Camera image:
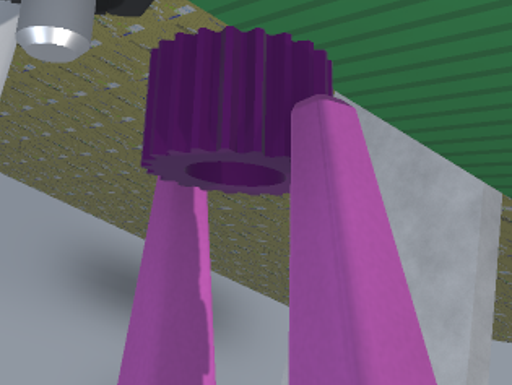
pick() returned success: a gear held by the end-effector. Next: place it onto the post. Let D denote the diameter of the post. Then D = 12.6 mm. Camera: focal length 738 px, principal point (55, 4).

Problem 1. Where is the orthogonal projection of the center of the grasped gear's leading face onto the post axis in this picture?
(50, 53)
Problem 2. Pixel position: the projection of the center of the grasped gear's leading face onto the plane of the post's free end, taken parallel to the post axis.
(238, 61)
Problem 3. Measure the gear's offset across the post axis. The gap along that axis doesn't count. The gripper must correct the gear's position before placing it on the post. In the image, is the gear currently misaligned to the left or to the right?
To the right
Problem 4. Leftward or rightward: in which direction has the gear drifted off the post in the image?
Rightward
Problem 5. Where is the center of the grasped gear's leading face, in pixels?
(238, 62)
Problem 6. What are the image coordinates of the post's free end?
(51, 53)
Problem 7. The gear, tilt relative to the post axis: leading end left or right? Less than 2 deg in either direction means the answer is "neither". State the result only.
neither
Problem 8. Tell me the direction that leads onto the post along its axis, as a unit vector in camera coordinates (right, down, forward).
[0.13, -0.90, 0.42]
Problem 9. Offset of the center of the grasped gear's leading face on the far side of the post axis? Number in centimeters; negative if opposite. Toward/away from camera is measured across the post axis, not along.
-0.42
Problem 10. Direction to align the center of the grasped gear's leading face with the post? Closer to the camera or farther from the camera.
farther
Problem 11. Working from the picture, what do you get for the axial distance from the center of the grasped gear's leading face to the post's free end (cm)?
0.02
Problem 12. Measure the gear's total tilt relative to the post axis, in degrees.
0
